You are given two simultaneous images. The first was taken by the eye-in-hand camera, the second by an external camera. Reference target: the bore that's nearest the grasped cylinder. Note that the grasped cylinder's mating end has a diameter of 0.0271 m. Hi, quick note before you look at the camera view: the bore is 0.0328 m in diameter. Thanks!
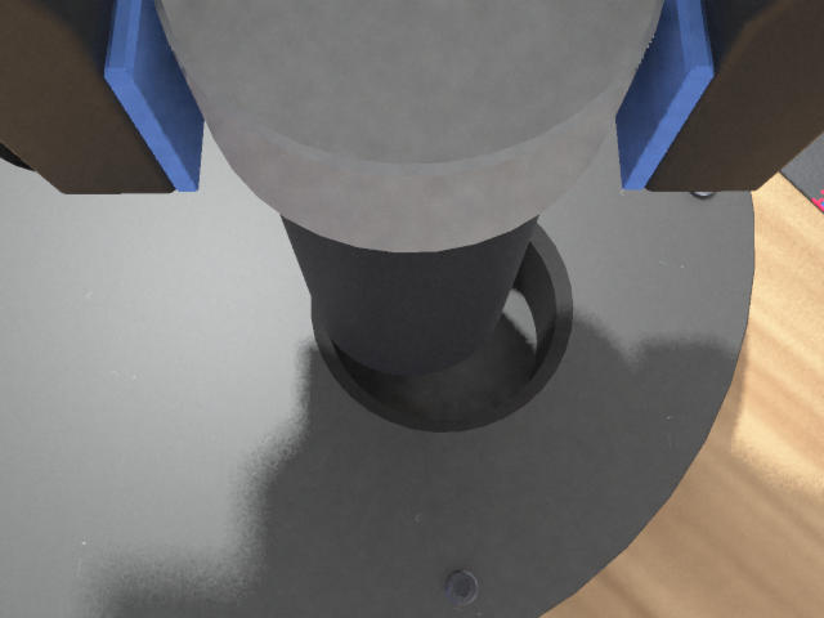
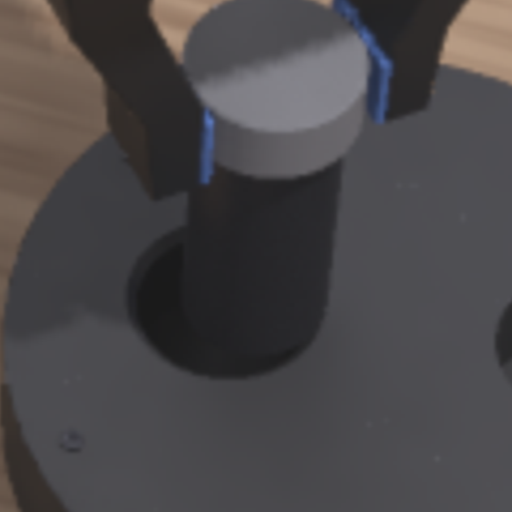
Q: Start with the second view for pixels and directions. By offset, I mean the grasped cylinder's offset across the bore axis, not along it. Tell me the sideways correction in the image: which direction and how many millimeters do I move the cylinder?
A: Left, 5 mm

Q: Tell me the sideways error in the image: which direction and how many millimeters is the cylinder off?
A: Right, 5 mm

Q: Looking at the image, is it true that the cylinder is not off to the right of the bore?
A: No
